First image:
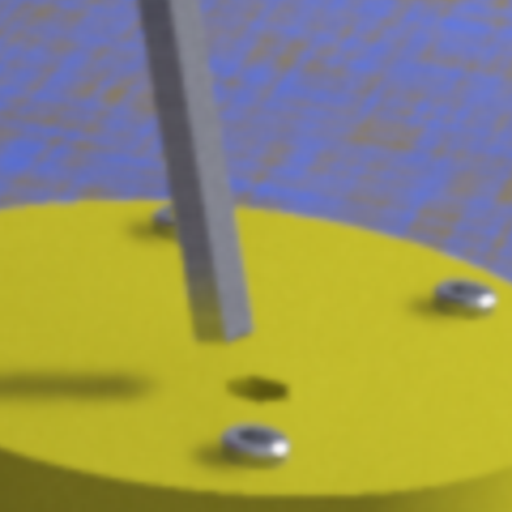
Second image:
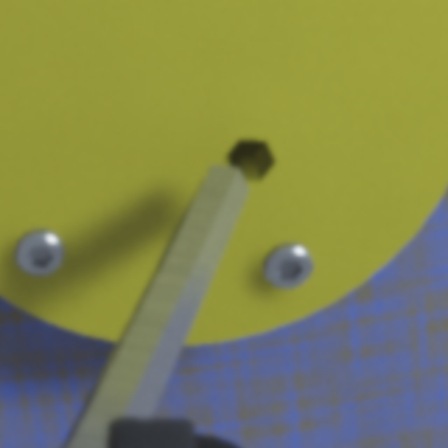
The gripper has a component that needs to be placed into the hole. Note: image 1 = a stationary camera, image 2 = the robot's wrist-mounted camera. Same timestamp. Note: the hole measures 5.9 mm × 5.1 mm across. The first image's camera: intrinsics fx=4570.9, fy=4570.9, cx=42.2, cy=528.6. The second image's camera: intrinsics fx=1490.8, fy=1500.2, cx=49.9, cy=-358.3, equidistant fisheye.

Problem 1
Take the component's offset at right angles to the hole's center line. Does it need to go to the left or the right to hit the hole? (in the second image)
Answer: right
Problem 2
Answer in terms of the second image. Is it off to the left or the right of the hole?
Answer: left
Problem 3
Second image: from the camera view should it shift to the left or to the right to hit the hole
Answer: to the right
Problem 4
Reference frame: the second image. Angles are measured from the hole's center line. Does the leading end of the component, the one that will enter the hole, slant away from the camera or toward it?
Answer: away
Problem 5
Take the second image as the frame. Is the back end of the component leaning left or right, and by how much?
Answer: Left, 16°
